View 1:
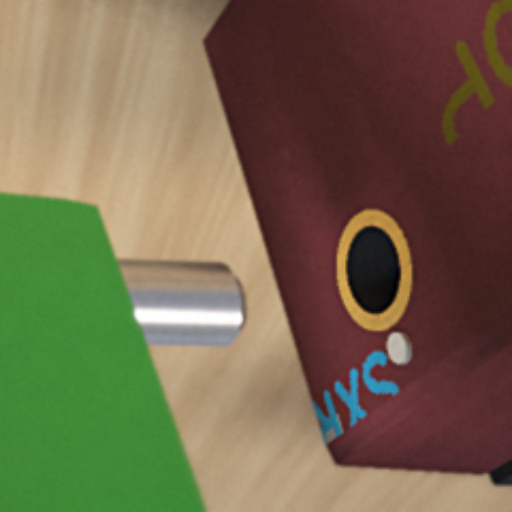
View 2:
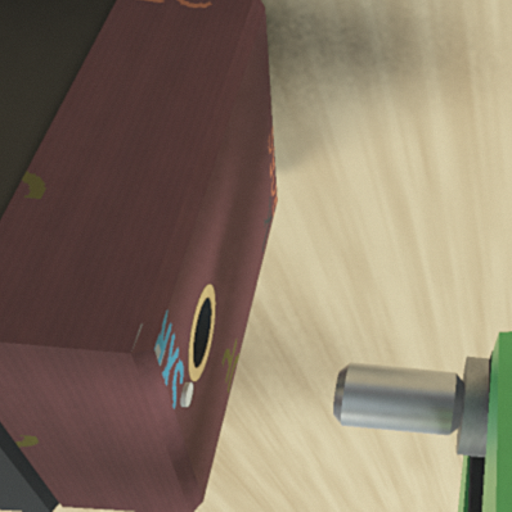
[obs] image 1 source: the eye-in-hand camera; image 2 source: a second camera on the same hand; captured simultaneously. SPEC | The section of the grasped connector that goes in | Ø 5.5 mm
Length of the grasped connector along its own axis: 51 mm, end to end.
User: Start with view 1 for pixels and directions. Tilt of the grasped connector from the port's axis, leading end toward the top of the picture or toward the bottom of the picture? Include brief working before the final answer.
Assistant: Leading end at [232, 304]
10 mm back along its center line: [88, 299]
If it were straight, that would be at [90, 291]
The difference has a component of 8.1 px toward the bottom of the picture
At about 15.7 px/mm, that's 8.1 / 15.7 = 0.5 mm
Its back end leans asin(0.5 / 10) = 3° that way, so its leading end points toward the top of the picture
Final answer: Up

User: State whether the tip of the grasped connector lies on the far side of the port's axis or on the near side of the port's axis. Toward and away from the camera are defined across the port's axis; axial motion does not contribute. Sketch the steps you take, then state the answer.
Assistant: View 1: leading end at [232, 304], port at [372, 269]
View 2: leading end at [336, 392], port at [202, 332]
Let g be the gap along the axis, d the offset away from view 1's camera, and s the offset downward in view 1
s ≈ 3.1 mm
In view 1 it looks 8.4 mm out along the axis: 0.82 g + 0.57 d - 0.01 s = 8.4
In view 2 it looks 4.1 mm across the axis (down is positive): -0.86 d + 0.51 s = 4.1
Solving: g = 12.3 mm, d = -2.9 mm
Final answer: Near side
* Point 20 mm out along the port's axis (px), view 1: [107, 245]
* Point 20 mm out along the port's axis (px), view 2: [428, 353]
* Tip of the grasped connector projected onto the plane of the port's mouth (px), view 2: [191, 380]
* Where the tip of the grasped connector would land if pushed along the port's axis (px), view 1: [400, 318]
